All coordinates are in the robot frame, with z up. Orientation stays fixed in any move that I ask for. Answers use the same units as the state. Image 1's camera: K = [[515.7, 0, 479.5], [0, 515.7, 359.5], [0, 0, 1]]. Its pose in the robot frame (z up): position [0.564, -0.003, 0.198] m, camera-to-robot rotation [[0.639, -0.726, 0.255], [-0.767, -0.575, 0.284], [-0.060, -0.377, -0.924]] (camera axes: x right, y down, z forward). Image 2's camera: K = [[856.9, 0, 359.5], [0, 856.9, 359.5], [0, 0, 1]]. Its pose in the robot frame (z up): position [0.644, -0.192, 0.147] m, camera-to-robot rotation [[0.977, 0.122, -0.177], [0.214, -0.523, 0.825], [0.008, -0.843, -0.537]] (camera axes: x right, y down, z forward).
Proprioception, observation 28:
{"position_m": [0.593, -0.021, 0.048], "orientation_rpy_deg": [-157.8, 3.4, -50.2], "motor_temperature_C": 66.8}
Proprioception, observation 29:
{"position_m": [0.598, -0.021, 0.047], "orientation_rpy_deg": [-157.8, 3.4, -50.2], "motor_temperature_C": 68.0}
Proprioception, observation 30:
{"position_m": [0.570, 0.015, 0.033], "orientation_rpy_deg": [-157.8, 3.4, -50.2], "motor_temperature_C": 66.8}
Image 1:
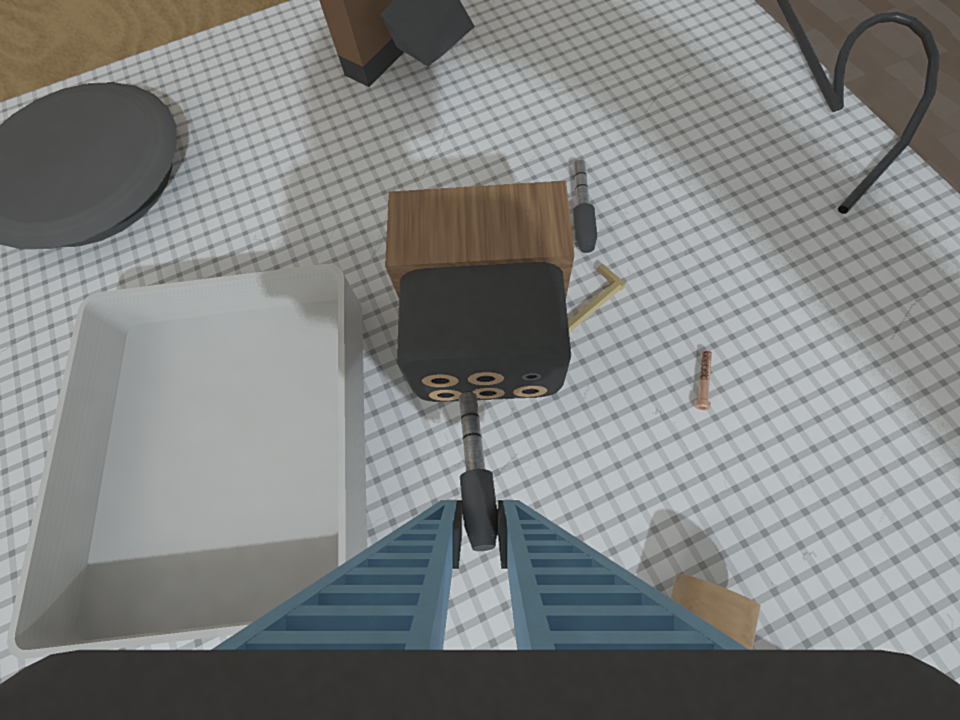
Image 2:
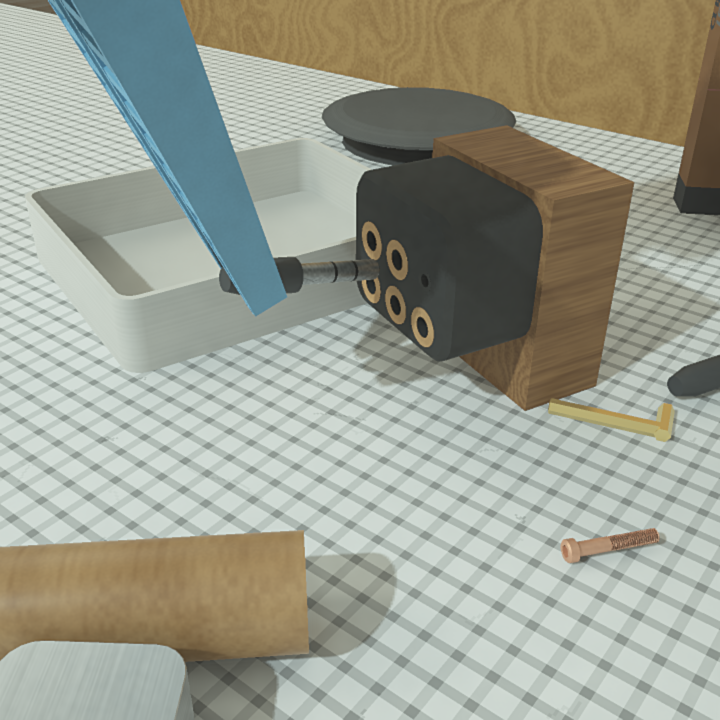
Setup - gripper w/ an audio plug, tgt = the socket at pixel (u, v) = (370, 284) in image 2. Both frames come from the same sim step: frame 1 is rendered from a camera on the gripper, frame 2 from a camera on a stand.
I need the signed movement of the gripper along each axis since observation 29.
[-0.028, 0.036, -0.014]

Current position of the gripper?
[0.570, 0.015, 0.033]

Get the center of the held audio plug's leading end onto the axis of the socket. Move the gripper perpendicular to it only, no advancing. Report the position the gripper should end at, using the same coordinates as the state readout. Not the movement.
[0.564, 0.022, 0.023]

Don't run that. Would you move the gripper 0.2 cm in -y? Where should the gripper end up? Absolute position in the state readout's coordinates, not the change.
[0.570, 0.013, 0.033]
